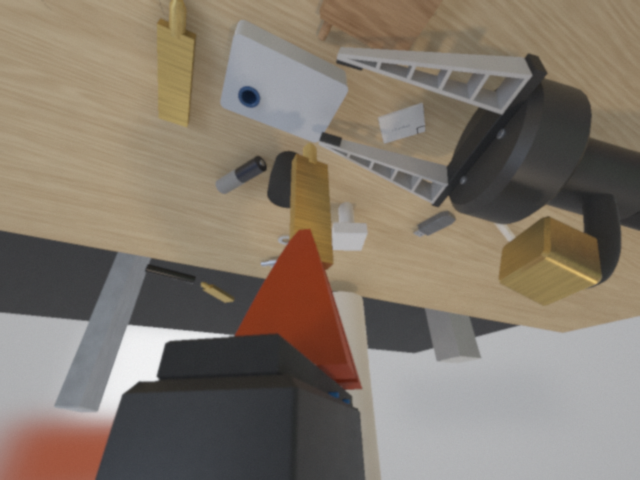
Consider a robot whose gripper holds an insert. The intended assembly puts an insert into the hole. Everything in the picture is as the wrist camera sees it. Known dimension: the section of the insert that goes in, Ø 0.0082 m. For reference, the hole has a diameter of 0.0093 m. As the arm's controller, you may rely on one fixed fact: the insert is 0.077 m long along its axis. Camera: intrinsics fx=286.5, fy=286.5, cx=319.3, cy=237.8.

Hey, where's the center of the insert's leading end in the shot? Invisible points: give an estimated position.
[309, 145]
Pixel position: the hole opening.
[249, 97]
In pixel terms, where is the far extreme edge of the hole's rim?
[249, 104]
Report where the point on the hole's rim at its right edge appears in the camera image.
[256, 99]
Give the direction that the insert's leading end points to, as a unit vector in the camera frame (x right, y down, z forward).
[-0.03, -0.84, 0.54]
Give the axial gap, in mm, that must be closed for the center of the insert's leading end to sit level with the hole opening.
34.8 mm
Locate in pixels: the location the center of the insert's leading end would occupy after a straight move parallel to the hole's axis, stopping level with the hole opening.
[310, 109]
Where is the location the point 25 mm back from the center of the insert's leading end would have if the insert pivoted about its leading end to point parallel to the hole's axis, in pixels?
[309, 176]
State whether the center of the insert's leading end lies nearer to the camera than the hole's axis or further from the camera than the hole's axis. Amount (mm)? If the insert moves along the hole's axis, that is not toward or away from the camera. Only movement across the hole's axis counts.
0.7 mm further
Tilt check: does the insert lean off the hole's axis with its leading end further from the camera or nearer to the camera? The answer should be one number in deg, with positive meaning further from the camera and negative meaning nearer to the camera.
0
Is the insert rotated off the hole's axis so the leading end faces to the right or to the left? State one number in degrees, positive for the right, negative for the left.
-1
